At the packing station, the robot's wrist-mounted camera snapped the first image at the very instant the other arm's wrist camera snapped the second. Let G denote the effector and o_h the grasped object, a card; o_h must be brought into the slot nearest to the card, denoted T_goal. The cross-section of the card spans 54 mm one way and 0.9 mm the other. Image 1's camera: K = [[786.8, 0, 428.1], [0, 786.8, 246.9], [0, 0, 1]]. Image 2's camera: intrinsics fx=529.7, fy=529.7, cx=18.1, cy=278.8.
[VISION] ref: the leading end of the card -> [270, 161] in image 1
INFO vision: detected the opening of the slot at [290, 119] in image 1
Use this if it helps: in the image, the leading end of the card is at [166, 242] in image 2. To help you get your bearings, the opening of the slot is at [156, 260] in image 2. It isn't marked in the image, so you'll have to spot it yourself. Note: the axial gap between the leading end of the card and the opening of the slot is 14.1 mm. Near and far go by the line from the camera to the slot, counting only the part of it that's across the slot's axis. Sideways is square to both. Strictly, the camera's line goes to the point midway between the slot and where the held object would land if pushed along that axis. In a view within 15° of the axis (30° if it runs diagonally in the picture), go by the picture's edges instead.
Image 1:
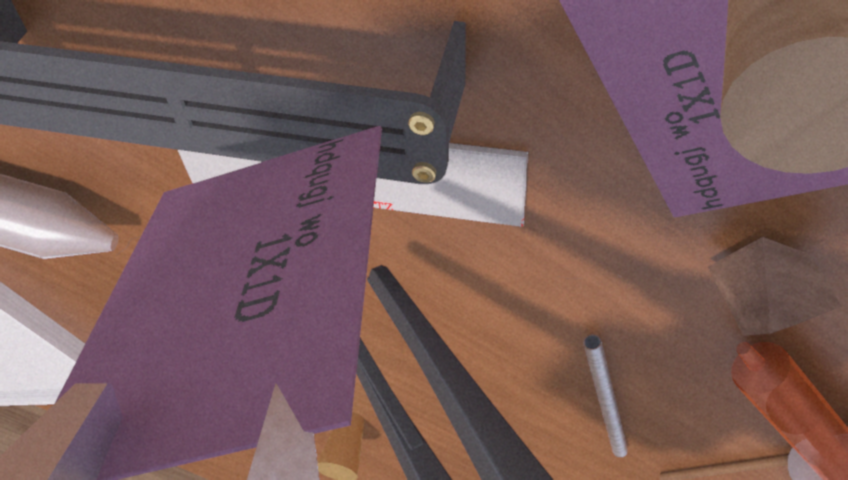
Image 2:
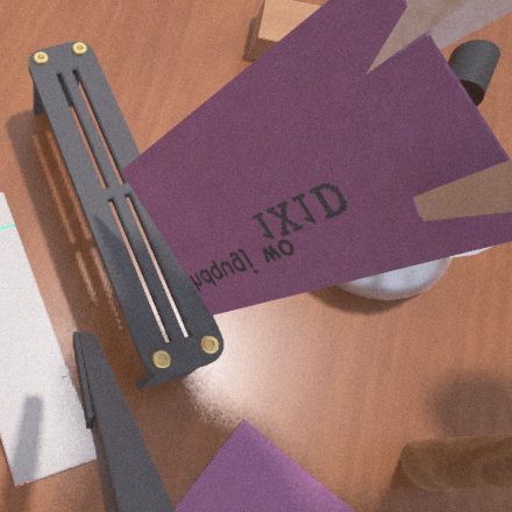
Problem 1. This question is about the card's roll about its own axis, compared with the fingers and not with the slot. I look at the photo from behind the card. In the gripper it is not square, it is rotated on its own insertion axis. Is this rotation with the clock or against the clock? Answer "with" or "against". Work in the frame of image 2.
against

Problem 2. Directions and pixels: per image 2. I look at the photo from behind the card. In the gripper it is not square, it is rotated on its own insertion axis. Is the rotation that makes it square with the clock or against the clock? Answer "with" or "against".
with

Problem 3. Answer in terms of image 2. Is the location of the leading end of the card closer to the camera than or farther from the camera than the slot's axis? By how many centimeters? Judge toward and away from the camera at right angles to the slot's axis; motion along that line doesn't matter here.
0.03 cm farther

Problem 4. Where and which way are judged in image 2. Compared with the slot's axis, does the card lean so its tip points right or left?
left

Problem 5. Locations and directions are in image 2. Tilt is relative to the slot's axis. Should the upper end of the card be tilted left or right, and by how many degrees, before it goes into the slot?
Left, 21.0 degrees

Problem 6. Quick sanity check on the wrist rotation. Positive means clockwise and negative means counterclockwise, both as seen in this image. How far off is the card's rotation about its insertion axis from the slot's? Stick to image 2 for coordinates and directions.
-18.6°

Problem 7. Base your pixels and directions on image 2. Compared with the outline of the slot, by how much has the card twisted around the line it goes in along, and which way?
Anticlockwise, 18.6°.
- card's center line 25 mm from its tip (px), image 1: [249, 222]
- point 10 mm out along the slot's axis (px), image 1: [277, 148]
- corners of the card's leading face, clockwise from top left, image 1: [169, 190], [374, 126], [376, 130], [171, 193]
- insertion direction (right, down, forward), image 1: [0.21, -0.78, 0.58]
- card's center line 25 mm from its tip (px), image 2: [220, 215]
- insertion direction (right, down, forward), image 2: [0.02, 0.36, 0.93]
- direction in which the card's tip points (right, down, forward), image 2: [-0.33, 0.23, 0.92]
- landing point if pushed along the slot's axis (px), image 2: [156, 260]
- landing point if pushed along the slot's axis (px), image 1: [289, 118]

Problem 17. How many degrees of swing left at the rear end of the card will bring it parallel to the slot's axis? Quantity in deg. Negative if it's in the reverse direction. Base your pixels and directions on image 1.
3.3

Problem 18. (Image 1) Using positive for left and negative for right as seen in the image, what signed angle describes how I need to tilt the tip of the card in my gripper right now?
-3.3°
